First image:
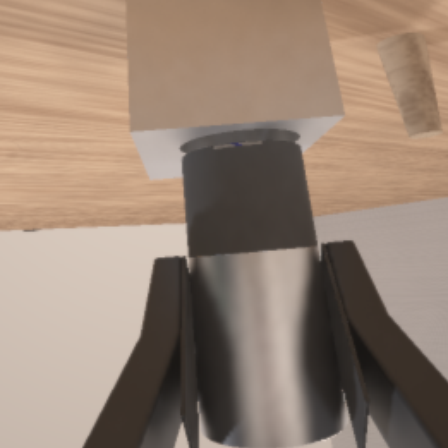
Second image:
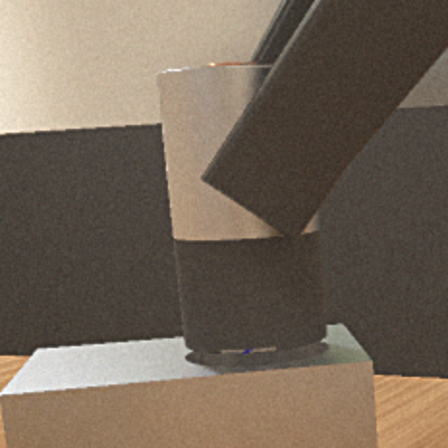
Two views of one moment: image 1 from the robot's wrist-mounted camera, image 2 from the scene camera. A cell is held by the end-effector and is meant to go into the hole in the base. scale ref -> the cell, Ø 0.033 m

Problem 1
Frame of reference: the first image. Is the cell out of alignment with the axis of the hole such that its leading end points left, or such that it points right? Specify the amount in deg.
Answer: 0 deg

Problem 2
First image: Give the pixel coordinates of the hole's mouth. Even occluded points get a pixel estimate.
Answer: (239, 143)

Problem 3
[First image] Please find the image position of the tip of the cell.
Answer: (240, 153)

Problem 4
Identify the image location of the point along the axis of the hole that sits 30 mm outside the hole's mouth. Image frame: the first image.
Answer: (253, 261)

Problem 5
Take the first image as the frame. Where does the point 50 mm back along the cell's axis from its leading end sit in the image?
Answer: (266, 366)

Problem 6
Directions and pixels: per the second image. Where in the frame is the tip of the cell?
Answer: (257, 340)

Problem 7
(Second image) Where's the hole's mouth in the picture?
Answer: (258, 351)

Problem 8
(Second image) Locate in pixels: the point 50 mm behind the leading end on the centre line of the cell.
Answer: (237, 121)

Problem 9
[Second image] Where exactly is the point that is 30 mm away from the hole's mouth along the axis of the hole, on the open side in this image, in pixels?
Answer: (246, 222)

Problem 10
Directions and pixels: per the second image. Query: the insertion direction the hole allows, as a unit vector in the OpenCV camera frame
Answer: [0.05, 0.97, 0.22]

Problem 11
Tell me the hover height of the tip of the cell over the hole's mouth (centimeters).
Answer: 0.26 cm

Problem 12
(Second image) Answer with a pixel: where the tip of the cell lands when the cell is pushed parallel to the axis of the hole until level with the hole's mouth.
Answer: (258, 351)

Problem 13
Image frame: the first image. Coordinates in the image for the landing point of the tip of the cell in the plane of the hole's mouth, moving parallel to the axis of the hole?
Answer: (239, 143)
